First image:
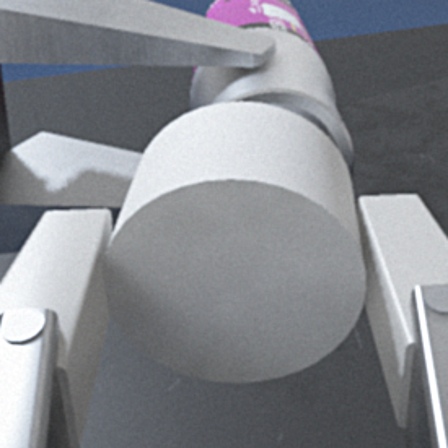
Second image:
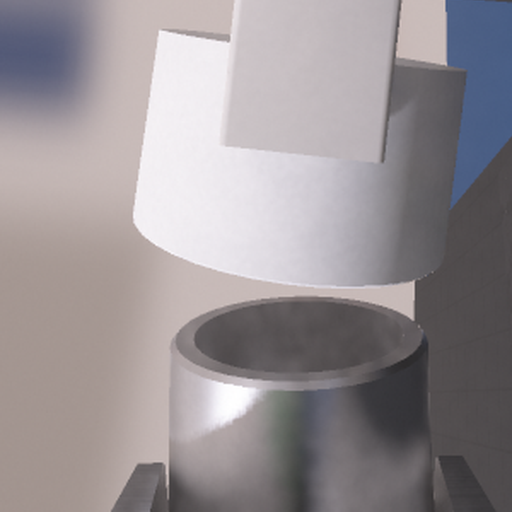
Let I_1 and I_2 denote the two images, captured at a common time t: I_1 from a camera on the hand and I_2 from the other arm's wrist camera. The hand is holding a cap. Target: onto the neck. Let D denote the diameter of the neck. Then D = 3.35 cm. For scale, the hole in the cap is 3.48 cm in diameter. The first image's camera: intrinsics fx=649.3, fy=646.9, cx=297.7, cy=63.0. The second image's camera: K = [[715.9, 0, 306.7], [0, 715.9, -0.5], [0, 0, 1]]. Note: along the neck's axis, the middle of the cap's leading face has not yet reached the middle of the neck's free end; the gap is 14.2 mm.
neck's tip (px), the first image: (272, 167)
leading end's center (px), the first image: (244, 196)
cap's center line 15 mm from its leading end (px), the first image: (238, 253)
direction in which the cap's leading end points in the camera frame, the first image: [-0.02, -0.41, 0.91]
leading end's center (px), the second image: (288, 229)
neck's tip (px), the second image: (299, 331)
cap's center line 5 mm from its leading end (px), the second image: (294, 189)
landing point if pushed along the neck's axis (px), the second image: (290, 348)
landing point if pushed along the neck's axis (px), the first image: (242, 163)
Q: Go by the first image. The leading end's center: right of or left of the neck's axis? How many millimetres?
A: 6 mm left
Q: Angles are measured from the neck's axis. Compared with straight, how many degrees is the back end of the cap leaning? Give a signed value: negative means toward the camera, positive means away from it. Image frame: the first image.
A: +8°
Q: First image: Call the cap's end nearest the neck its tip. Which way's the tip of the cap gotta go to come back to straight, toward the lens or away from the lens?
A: Away
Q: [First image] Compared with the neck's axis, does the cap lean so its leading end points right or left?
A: right
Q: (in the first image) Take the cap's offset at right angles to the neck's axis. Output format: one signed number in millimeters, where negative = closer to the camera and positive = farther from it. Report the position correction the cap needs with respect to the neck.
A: 2
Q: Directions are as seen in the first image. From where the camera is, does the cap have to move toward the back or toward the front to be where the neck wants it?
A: back
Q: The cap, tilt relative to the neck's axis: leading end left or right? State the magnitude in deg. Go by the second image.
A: 8 deg left
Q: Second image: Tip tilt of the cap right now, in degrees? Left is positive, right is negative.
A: +8°
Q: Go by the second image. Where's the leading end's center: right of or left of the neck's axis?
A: left
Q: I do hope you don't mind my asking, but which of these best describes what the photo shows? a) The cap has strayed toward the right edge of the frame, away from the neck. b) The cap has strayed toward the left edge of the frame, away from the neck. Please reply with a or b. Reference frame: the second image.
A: b
